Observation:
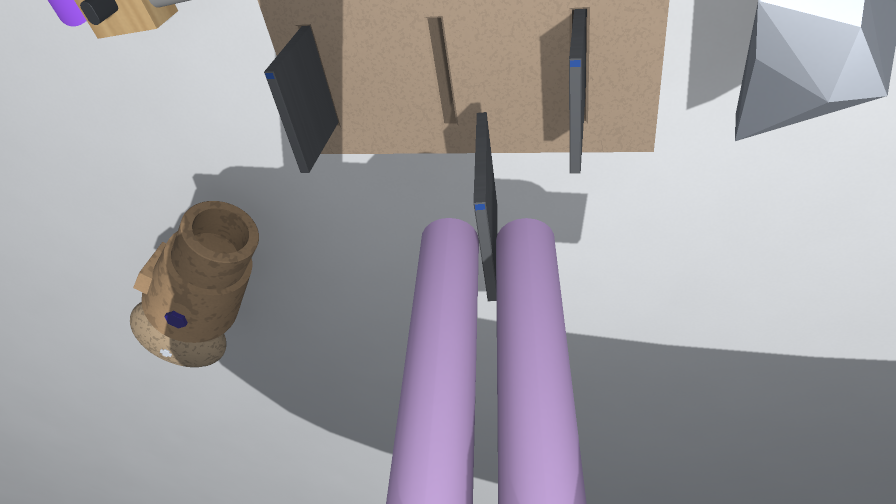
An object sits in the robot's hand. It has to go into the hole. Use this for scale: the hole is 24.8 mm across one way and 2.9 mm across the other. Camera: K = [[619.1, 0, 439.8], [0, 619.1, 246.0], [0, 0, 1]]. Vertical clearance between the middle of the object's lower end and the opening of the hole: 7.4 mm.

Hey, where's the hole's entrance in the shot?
(442, 75)
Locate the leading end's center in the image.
(487, 160)
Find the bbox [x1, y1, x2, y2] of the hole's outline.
[426, 18, 456, 124]
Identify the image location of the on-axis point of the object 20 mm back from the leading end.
(487, 215)
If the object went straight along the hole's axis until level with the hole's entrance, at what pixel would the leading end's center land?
(492, 141)
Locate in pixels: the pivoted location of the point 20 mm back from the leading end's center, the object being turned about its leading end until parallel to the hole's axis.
(473, 219)
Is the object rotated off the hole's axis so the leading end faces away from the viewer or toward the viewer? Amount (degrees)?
5 degrees away
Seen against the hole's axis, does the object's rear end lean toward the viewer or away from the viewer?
Toward
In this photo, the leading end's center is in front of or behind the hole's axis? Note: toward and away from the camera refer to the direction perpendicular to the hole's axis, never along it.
Behind
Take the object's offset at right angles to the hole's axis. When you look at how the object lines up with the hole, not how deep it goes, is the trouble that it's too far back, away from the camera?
Yes
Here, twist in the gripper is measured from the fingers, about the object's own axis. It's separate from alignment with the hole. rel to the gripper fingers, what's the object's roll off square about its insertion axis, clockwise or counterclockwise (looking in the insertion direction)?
counterclockwise
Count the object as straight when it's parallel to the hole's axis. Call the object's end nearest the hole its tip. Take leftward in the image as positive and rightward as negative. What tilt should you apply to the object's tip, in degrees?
-7°
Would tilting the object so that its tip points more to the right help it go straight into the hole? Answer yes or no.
yes
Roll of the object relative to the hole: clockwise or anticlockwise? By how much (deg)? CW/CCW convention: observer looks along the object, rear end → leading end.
1 degree anticlockwise
